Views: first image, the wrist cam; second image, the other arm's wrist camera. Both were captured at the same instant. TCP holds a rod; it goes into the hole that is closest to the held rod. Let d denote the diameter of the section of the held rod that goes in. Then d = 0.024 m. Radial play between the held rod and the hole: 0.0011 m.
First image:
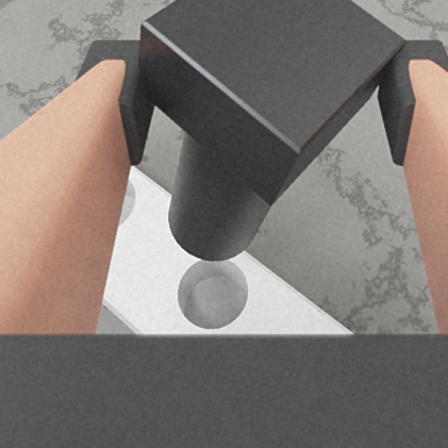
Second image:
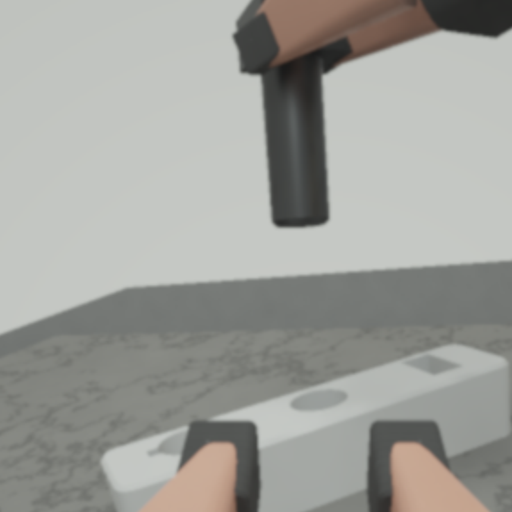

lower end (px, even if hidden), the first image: [212, 219]
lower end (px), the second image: [301, 225]
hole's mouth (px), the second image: [318, 399]
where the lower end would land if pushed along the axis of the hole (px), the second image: [328, 395]
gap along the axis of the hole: 73.1 mm
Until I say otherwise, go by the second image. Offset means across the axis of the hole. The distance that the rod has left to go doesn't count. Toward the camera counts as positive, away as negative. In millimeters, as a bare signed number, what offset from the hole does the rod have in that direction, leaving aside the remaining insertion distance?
-3.8
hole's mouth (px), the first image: [212, 291]
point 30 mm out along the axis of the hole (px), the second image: [307, 334]
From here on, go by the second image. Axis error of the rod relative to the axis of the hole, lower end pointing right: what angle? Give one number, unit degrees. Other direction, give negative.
-6
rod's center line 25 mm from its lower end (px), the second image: [296, 159]
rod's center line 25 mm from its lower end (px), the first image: [228, 177]
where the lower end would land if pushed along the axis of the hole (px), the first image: [227, 297]
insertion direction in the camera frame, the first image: [0.00, 0.59, 0.81]
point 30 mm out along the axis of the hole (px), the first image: [206, 265]
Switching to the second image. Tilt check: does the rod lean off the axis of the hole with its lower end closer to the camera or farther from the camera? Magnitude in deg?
11° closer
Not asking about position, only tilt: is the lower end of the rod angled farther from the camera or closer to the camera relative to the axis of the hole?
closer
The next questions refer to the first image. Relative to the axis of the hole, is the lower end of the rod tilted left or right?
left
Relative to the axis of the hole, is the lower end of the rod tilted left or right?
left
